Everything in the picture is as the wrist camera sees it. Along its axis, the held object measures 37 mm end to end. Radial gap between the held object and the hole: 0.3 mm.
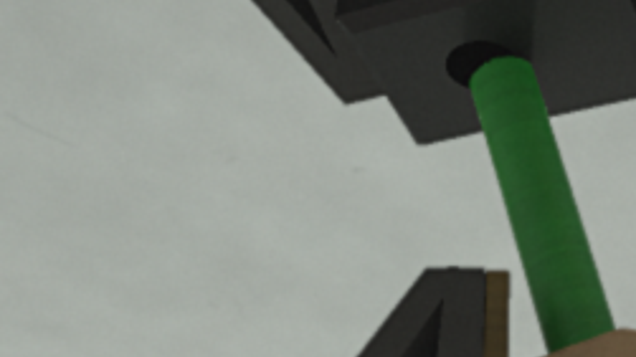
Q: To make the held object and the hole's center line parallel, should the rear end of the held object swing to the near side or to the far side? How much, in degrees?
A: 6.5 degrees to the near side

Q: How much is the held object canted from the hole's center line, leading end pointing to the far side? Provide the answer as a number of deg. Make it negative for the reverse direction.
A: -6.5

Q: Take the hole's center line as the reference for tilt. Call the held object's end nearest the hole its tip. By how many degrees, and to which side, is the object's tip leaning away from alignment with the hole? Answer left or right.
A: 14.8 degrees, left

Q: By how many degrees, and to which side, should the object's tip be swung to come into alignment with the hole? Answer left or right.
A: 14.8 degrees, right

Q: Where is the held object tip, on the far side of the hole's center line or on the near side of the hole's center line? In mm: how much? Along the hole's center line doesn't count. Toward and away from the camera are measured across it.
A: 0.2 mm to the near side

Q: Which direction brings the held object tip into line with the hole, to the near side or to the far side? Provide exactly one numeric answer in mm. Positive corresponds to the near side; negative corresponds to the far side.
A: -0.2
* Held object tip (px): [499, 70]
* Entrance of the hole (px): [481, 65]
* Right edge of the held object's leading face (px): [522, 66]
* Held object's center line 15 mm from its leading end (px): [544, 217]
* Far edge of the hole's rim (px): [481, 89]
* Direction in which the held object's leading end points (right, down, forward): [-0.24, -0.87, 0.44]
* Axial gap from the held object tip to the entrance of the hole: 0.7 mm
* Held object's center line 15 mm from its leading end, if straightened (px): [496, 210]
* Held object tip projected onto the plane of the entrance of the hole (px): [499, 64]
